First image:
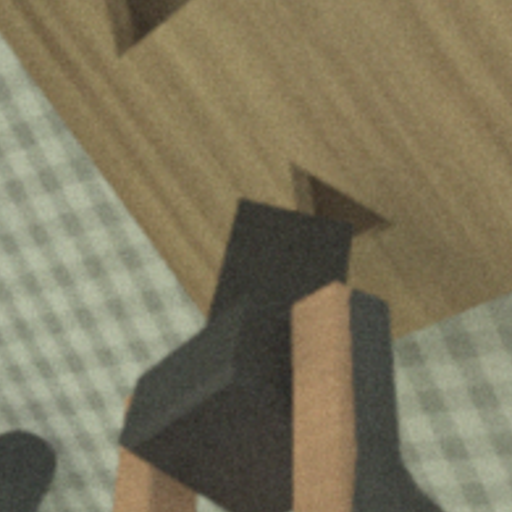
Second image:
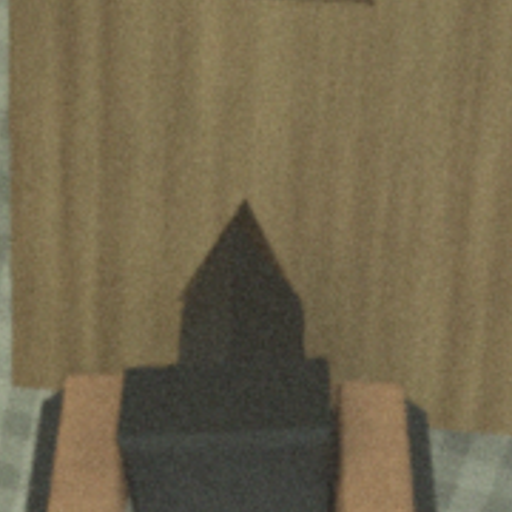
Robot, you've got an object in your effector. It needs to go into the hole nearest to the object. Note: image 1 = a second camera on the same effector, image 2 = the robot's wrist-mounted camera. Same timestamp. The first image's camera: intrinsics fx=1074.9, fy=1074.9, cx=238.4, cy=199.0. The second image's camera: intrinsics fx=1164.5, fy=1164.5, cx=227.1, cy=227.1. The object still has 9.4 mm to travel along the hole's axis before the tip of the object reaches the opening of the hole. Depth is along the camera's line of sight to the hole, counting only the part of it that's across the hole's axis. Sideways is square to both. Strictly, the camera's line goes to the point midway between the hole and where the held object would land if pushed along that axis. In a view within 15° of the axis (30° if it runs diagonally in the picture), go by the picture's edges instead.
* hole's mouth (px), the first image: (329, 219)
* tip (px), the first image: (290, 234)
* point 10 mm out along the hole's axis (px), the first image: (295, 255)
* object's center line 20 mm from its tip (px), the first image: (265, 358)
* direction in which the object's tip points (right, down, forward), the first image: [0.17, -0.65, 0.74]
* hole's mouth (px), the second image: (241, 270)
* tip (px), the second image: (239, 276)
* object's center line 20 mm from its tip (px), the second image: (235, 404)
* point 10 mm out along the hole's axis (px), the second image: (231, 298)
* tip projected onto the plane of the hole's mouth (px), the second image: (248, 252)
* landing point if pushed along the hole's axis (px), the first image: (322, 201)
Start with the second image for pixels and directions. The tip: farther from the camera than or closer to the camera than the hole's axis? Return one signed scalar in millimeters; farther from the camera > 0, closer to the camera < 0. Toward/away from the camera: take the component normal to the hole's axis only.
-2.6
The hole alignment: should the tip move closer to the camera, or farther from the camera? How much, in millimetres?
2.6 mm farther
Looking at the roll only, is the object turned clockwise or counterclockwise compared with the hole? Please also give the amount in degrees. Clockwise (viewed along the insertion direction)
6.2° counterclockwise
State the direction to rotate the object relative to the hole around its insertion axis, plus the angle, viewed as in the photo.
clockwise, 6.2°
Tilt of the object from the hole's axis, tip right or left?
left
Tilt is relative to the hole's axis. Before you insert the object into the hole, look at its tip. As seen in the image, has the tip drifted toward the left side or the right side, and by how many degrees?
The left side, 12.3 degrees
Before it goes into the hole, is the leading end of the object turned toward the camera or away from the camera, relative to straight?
toward
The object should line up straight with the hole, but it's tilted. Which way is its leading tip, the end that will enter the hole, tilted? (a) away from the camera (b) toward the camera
b
